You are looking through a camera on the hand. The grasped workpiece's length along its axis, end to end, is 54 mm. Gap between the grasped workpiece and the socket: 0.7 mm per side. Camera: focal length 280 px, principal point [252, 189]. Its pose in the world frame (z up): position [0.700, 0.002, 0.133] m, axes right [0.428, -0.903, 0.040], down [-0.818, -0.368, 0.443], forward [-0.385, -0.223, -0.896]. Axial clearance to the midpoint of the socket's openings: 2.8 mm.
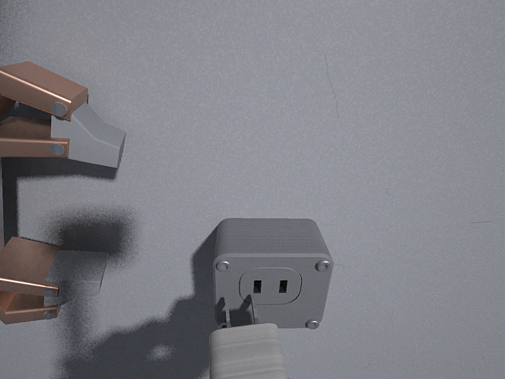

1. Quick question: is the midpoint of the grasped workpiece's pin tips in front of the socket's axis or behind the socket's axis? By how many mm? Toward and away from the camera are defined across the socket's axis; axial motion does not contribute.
4.8 mm behind
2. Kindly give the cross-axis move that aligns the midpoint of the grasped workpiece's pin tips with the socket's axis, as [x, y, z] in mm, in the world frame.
[11.5, -11.2, 0.0]
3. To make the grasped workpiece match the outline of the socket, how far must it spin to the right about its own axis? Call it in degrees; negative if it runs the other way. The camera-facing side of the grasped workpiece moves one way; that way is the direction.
2
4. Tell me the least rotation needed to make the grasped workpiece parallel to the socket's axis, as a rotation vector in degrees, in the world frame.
[-10, 7, 0]
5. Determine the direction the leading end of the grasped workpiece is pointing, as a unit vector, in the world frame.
[0.13, 0.17, -0.98]
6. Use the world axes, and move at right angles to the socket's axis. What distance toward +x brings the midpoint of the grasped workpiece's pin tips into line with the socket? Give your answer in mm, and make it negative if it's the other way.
11.5
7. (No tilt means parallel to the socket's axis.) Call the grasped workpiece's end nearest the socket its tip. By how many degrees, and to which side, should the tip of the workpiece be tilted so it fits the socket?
5° to the right
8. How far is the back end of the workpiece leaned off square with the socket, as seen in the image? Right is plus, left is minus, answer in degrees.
5°
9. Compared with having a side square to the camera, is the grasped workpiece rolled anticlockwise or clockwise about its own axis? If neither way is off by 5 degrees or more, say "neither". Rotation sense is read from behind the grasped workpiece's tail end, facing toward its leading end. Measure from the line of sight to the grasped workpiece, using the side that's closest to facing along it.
neither
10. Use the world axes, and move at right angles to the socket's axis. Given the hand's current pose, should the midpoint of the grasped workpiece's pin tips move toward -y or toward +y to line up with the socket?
-y
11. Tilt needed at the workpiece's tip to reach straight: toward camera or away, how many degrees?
Away, 11°
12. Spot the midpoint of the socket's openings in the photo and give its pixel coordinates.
[270, 286]
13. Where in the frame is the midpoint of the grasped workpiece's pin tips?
[239, 300]
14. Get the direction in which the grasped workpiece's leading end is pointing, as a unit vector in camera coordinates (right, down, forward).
[-0.14, -0.60, 0.79]
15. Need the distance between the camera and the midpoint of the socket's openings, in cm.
14.6 cm
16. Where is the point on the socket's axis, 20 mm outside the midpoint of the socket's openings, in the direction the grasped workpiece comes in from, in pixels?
[274, 322]
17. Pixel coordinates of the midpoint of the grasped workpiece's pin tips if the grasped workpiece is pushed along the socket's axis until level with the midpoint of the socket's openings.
[239, 296]
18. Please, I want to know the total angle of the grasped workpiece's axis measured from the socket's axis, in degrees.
12
